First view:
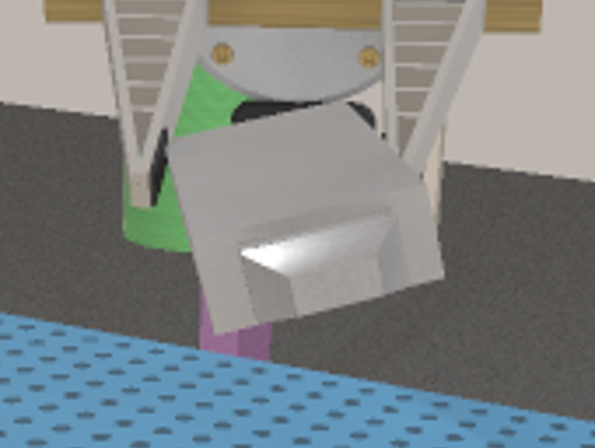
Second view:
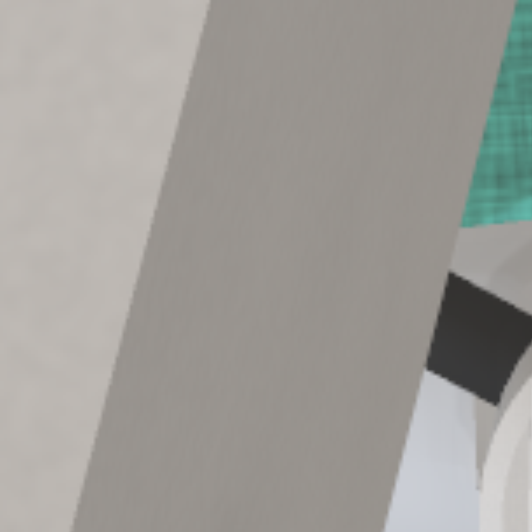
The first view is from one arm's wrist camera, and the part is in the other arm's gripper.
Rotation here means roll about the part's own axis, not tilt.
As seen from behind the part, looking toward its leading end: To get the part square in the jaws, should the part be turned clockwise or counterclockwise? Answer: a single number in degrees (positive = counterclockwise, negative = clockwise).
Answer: 13

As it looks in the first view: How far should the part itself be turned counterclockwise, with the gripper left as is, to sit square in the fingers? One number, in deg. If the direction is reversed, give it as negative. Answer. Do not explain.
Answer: -13

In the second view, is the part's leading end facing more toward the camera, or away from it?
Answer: away
